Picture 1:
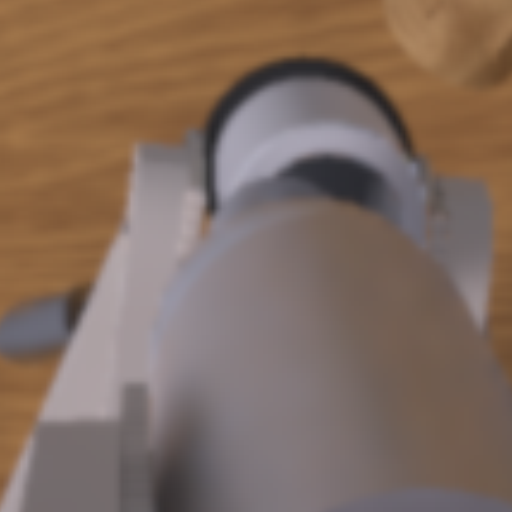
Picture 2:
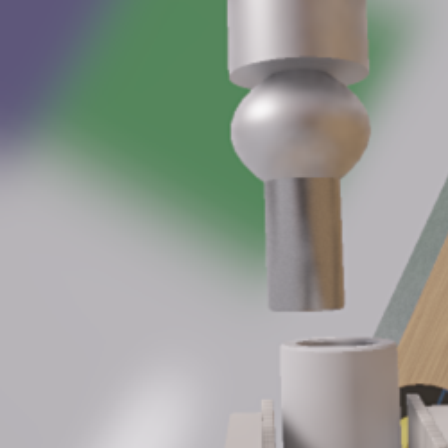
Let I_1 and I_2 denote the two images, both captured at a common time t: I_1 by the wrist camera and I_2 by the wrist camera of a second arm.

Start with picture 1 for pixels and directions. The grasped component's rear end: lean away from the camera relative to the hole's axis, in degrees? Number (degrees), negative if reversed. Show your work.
Leading end at (277, 243)
50 mm back along its center line: (338, 474)
If it were straight, that would be at (340, 465)
The difference has a component of 7.6 px further from the camera
At about 15.94 px/mm, that's 7.6 / 15.94 = 0.5 mm
Its rear end leans asin(0.5 / 50) = 1° that way, so its leading end points nearer to the camera
So: 1
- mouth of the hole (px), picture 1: (328, 225)
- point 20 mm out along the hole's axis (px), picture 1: (354, 292)
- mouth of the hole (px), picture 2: (338, 342)
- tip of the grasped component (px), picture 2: (306, 309)
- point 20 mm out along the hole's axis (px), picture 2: (333, 213)
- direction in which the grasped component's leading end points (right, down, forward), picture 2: [0.03, 0.99, -0.13]
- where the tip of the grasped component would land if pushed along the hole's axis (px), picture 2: (307, 343)
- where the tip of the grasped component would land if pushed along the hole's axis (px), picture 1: (272, 227)
